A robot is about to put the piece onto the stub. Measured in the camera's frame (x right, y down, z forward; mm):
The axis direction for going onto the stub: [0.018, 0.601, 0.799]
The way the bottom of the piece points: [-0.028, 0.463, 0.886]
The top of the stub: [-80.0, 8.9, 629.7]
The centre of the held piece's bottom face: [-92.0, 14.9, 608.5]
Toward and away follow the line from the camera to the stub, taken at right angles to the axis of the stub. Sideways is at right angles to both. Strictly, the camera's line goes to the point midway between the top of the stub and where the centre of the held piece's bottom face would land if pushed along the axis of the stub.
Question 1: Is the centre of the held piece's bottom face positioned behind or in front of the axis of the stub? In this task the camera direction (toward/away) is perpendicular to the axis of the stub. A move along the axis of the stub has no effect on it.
In front
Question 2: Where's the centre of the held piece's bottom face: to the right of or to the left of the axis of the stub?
Left
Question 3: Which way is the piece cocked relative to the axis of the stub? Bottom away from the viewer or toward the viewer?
Away
